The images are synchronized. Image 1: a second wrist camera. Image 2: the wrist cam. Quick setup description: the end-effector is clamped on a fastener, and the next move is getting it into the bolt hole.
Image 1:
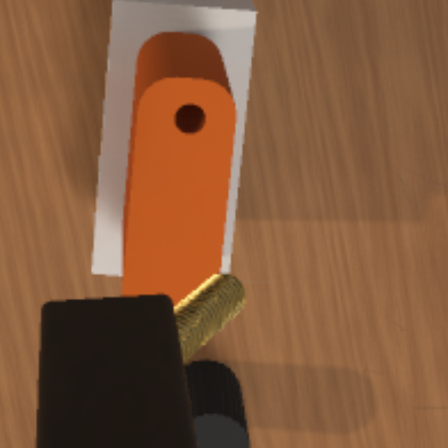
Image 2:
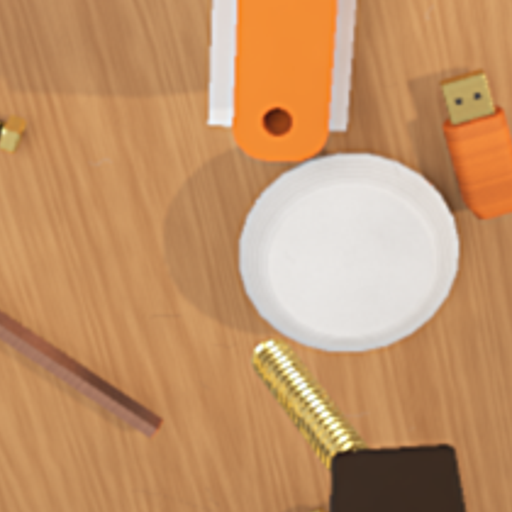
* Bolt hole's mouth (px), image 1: (190, 119)
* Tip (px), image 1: (226, 293)
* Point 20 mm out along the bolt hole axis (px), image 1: (195, 152)
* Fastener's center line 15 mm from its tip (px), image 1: (184, 329)
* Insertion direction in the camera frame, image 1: [0.05, -0.19, 0.98]
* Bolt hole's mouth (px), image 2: (277, 122)
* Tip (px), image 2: (269, 355)
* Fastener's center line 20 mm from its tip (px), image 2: (335, 441)
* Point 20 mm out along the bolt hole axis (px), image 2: (276, 158)
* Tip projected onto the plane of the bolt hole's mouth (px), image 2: (273, 137)
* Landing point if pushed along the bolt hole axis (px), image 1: (194, 102)
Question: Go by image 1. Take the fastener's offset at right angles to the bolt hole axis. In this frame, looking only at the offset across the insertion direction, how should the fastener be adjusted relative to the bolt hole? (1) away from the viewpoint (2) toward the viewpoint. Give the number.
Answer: 1
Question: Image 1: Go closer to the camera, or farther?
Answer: Farther.
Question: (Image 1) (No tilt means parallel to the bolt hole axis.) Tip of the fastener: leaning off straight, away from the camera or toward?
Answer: Away
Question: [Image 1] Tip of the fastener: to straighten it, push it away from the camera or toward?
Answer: Toward
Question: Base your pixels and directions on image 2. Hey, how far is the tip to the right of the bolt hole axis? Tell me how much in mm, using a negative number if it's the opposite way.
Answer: -0.7
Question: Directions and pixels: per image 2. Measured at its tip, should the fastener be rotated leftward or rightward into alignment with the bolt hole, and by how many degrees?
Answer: Rightward, 25°
